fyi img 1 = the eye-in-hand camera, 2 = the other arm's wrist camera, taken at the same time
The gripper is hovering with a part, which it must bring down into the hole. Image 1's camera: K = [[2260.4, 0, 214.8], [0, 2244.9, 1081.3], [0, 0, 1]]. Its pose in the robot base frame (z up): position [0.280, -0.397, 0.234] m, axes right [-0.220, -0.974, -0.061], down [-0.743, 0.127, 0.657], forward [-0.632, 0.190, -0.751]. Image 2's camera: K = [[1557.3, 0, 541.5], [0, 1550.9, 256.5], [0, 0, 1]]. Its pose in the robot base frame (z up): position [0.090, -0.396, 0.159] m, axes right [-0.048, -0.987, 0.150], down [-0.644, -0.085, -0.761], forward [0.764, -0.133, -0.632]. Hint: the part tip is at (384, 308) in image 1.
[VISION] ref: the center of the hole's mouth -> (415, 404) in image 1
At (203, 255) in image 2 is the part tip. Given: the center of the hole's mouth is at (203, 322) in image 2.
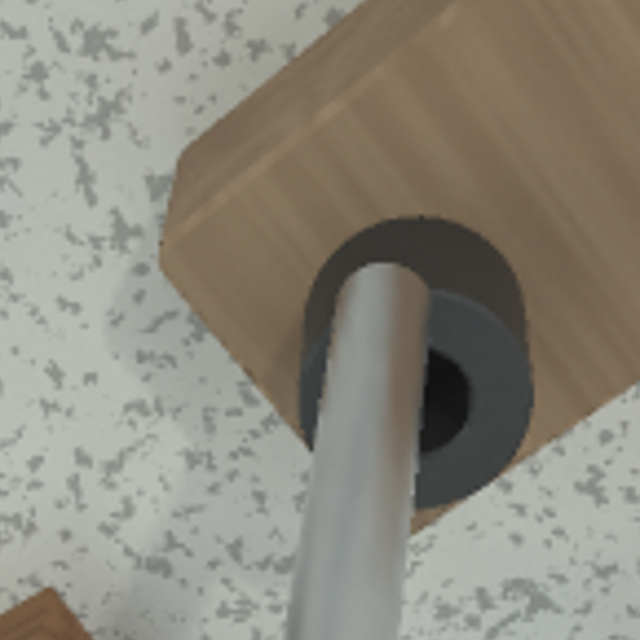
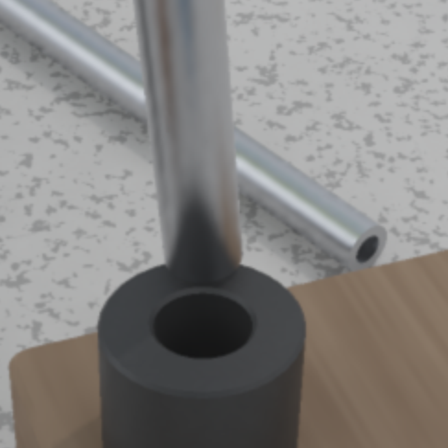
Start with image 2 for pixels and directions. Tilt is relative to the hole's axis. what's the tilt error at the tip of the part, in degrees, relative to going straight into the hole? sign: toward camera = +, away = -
-4°
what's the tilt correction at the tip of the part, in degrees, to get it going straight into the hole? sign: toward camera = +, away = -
+4°
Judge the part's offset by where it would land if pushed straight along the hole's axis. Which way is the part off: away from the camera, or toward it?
away
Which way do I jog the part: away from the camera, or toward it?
toward
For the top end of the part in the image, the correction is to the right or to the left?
right
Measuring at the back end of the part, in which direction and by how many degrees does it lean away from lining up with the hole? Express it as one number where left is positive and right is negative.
+5°
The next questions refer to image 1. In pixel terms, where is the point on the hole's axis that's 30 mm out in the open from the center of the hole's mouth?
(417, 581)
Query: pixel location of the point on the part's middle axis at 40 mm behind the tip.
(347, 589)
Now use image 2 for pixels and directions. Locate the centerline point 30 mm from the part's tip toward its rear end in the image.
(179, 6)
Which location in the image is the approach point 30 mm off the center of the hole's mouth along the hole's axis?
(208, 57)
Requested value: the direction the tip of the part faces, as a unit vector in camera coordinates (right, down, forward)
[-0.08, 0.72, 0.69]
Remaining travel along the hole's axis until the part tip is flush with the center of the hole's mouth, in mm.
0.8 mm
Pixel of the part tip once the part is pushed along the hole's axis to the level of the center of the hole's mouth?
(203, 261)
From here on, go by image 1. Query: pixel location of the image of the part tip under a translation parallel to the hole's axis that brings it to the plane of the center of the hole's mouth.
(384, 304)
